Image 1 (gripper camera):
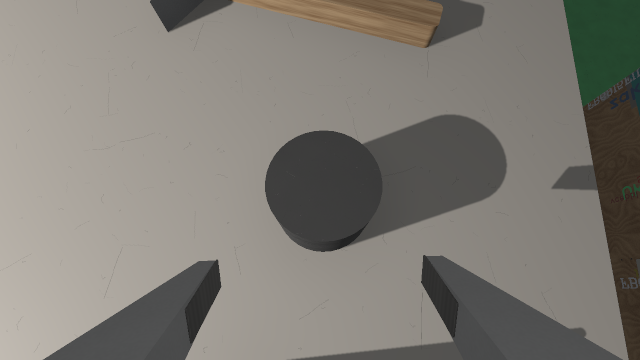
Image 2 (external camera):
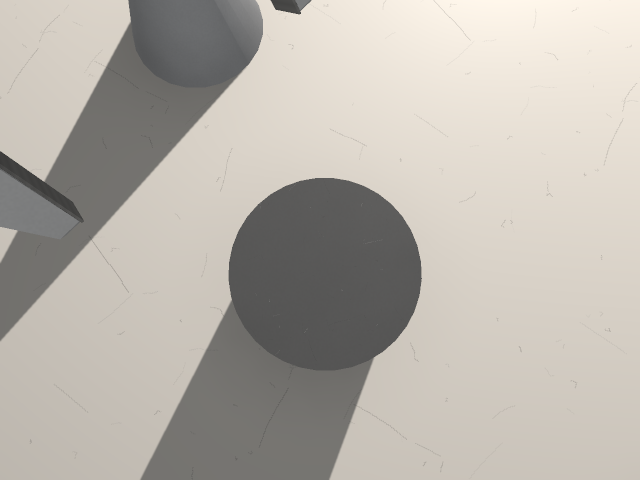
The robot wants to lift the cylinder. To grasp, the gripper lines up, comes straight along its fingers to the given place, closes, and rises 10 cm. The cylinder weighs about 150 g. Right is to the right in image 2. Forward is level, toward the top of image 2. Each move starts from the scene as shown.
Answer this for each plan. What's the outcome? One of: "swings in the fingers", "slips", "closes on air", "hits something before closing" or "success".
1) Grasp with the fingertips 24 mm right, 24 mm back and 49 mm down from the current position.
slips
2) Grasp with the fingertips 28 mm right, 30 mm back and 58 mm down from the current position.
success
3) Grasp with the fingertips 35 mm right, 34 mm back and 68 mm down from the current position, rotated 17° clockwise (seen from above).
success
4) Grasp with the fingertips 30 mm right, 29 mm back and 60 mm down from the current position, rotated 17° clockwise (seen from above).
success
